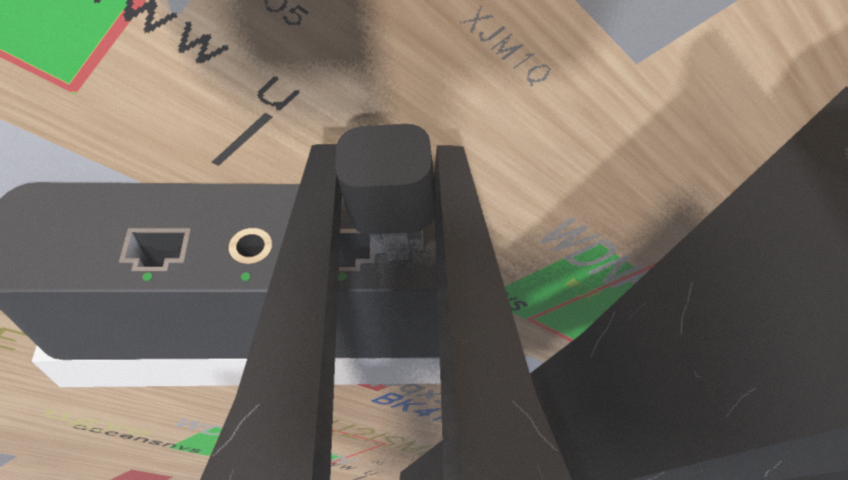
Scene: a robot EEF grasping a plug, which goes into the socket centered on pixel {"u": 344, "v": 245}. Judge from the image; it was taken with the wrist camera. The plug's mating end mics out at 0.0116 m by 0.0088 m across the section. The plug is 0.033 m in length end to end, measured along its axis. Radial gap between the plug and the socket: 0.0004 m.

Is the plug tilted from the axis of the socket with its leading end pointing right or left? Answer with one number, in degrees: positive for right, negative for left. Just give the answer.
6.3

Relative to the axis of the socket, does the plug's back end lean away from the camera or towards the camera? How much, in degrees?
Towards, 3.5 deg

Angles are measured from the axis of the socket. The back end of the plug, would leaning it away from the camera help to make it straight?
Yes

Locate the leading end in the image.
(398, 240)

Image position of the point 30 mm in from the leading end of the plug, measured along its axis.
(384, 164)

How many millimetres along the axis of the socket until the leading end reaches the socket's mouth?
2.0 mm

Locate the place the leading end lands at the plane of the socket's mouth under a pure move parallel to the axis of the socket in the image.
(398, 245)
